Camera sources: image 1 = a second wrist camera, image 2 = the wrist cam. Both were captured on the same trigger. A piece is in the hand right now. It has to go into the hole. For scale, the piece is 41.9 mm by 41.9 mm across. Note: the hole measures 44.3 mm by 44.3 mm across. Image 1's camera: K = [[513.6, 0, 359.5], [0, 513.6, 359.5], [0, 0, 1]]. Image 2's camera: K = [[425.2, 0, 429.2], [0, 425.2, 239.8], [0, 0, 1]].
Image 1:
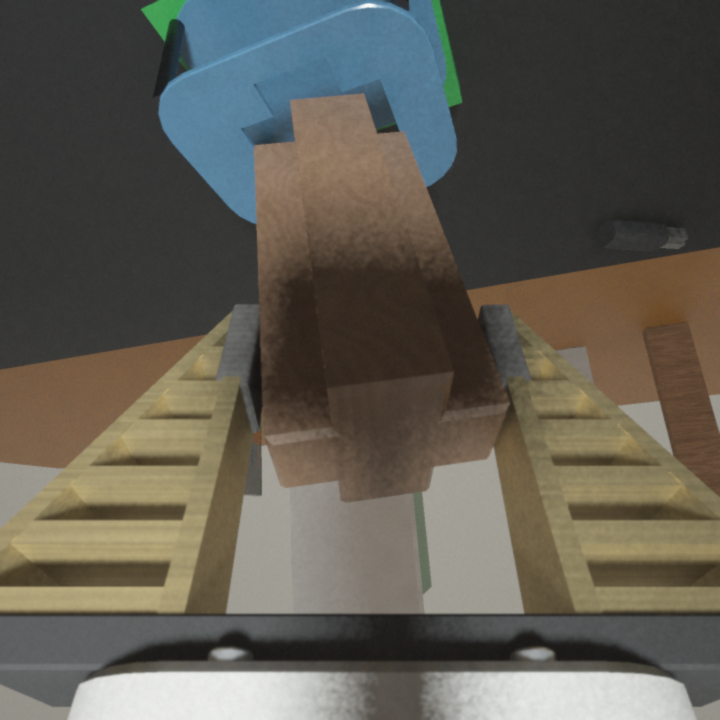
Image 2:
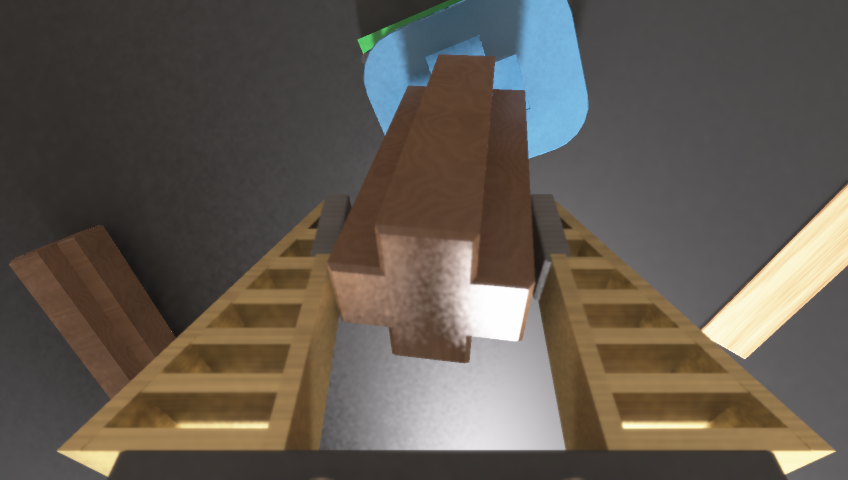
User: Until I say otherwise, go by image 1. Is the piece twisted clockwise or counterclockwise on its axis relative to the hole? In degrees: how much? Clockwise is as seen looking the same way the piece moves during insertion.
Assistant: Clockwise, 21 deg
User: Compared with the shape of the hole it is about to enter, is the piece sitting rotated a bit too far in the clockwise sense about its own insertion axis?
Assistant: Yes
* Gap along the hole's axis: 14.5 mm
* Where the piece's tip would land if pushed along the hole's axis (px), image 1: (331, 132)
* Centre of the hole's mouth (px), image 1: (322, 133)
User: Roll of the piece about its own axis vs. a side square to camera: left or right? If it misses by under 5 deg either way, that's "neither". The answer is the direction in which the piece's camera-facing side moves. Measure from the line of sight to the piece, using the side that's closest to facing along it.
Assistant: Right
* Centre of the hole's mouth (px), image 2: (469, 102)
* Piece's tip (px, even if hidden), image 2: (464, 111)
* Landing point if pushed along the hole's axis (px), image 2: (463, 104)
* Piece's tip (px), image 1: (331, 167)
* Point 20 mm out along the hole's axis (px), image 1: (322, 183)
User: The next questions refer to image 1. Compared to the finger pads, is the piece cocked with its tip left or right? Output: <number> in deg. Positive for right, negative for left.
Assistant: -8
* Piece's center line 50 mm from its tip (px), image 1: (355, 285)
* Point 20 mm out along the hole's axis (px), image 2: (473, 113)
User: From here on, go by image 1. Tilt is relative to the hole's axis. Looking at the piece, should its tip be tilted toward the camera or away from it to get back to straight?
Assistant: toward
